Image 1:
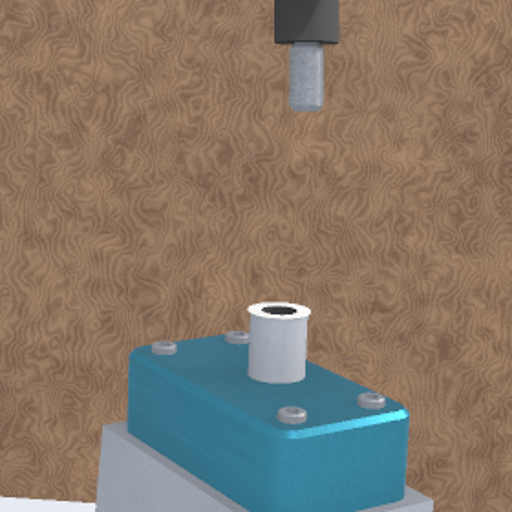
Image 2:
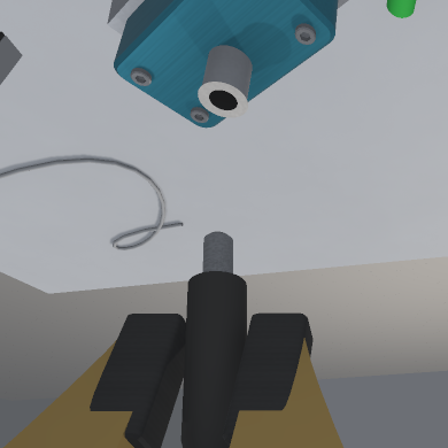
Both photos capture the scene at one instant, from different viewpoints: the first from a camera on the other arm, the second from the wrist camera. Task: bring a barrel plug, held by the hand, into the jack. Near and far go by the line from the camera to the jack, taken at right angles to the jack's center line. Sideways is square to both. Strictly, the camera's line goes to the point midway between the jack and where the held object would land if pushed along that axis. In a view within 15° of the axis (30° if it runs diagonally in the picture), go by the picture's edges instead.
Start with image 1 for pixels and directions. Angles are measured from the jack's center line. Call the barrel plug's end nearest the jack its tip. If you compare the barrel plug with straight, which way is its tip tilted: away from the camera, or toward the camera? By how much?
Toward the camera, 9 degrees
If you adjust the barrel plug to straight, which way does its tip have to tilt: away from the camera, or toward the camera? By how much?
Away from the camera, 9 degrees
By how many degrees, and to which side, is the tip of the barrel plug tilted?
2° to the right
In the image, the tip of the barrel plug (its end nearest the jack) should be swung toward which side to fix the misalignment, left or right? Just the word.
left
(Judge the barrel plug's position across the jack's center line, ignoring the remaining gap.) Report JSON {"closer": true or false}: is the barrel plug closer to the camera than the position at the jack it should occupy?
{"closer": false}
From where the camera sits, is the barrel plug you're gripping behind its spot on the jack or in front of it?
Behind
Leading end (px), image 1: (306, 111)
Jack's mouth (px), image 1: (279, 310)
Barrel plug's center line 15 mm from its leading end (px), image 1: (306, 18)
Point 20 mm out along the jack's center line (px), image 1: (284, 191)
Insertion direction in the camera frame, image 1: [-0.04, 0.98, 0.20]
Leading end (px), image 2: (218, 237)
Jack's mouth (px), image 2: (223, 100)
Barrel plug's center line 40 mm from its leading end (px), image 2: (215, 436)
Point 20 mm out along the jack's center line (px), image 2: (209, 175)
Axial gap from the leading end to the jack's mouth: 32.8 mm
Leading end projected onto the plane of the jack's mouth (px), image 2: (240, 109)
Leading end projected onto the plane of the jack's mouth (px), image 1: (297, 307)
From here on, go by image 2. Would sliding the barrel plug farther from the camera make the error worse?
Yes
